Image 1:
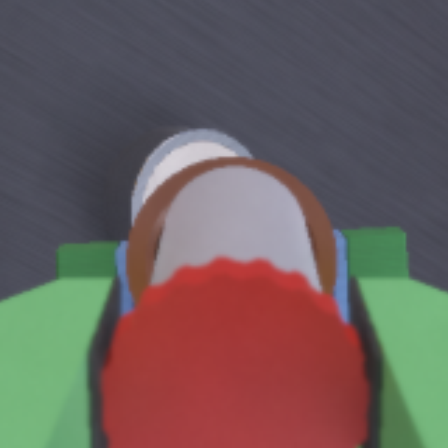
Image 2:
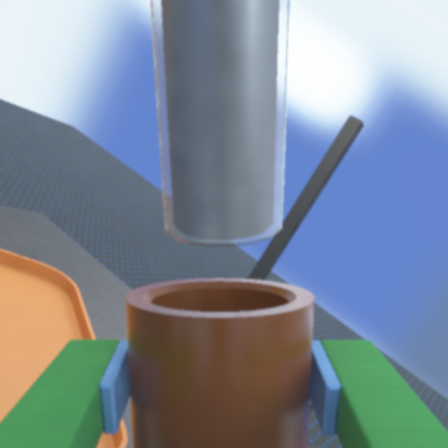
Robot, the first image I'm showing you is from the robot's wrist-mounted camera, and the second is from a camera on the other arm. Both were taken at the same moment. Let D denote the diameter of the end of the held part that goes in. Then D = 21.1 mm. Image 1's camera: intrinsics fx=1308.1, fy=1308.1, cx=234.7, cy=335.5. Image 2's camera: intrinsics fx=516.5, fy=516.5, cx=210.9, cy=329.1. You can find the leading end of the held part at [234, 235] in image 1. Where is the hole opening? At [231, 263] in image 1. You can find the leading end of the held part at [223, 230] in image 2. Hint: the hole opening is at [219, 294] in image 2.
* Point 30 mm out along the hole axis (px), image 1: [233, 274]
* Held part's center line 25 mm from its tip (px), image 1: [234, 279]
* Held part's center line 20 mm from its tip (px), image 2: [221, 112]
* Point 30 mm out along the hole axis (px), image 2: [220, 114]
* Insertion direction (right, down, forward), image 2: [0.00, 0.96, 0.27]
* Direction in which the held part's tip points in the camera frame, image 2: [0.02, 0.89, 0.45]
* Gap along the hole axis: 10.8 mm
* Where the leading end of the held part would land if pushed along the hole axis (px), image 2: [223, 289]
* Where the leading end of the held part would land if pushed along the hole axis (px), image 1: [234, 233]
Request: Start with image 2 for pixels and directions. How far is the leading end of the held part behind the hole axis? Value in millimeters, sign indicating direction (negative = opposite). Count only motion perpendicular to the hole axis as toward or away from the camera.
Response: 4.6
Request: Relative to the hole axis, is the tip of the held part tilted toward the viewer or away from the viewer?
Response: Away
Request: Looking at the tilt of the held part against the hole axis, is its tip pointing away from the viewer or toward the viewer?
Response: Away
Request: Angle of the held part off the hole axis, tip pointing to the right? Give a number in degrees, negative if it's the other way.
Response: 1.0
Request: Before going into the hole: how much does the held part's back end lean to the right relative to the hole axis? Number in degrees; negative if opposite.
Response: -1.0
